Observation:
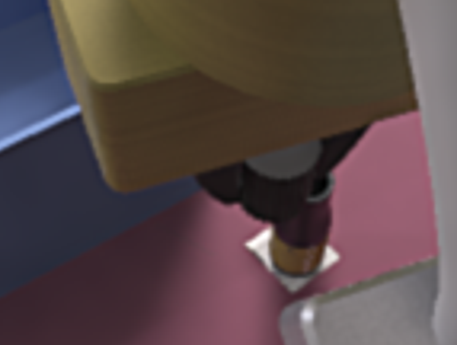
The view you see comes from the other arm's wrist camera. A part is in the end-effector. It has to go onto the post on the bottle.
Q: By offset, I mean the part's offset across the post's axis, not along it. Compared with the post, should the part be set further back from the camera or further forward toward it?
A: Further back
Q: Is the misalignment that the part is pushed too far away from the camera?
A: No
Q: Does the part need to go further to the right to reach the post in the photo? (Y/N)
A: Y
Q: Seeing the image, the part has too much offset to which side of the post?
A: The left
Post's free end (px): (308, 179)
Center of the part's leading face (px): (271, 189)
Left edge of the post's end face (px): (282, 175)
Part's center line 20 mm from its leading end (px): (277, 155)
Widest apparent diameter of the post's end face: 53 px
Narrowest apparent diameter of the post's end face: 45 px
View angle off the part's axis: 27.9 deg
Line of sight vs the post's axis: 31.5 deg
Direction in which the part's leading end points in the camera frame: [-0.14, 0.36, 0.92]
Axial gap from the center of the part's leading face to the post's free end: 0.07 cm
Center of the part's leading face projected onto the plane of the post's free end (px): (271, 191)
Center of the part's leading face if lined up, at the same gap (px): (309, 178)
